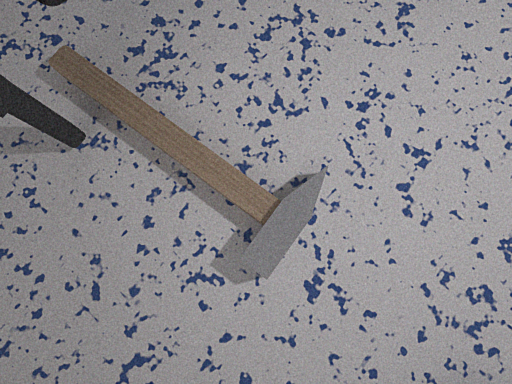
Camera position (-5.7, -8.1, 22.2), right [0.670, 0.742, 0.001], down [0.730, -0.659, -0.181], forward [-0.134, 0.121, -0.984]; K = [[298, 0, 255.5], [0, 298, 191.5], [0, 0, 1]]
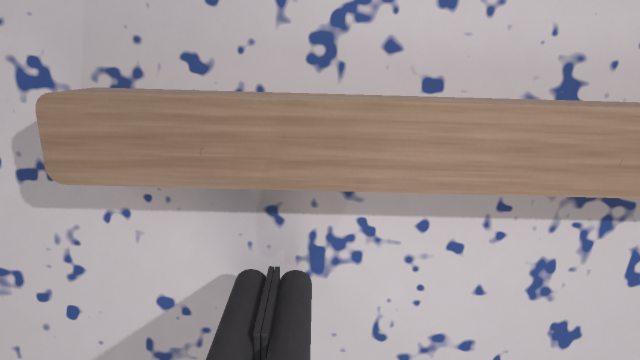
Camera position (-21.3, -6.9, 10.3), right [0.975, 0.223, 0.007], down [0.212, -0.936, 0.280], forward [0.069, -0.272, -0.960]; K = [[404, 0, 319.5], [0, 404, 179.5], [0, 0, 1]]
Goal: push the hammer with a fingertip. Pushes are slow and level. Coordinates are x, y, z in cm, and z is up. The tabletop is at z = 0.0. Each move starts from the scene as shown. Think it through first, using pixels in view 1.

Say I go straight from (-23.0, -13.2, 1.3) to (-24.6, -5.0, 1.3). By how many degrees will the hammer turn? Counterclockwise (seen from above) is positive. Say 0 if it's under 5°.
Center of mass: (265, 213)
Path: (49, 117) to (124, 37)
Looking along the push, its line passes 17.1 cm left of the center of mass.
Pushing on the left turns it clockwise.
Answer: -19

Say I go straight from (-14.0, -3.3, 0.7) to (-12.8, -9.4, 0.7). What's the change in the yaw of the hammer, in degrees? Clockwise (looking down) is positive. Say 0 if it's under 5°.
Center of mass: (265, 213)
Path: (229, 121) to (177, 186)
Looking along the push, its line passes 6.4 cm right of the center of mass.
Pushing on the right turns it counterclockwise.
Answer: -30

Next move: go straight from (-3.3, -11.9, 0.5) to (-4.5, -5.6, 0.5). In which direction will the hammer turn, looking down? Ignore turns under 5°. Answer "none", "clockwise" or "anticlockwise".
Center of mass: (265, 213)
Path: (238, 311) to (292, 234)
Looking along the push, its line passes 2.4 cm right of the center of mass.
Pushing on the right turns it counterclockwise.
Answer: anticlockwise

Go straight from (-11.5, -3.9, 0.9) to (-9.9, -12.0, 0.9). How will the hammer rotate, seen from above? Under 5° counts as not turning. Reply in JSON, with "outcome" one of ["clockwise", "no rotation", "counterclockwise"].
Center of mass: (265, 213)
Path: (245, 149) to (175, 238)
Looking along the push, its line passes 4.1 cm right of the center of mass.
Pushing on the right turns it counterclockwise.
Answer: {"outcome": "counterclockwise"}

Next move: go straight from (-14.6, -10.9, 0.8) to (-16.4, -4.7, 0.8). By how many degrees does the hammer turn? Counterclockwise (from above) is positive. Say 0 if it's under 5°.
Center of mass: (265, 213)
Path: (147, 181) to (195, 111)
Looking along the push, its line passes 8.7 cm left of the center of mass.
Pushing on the left turns it clockwise.
Answer: -26
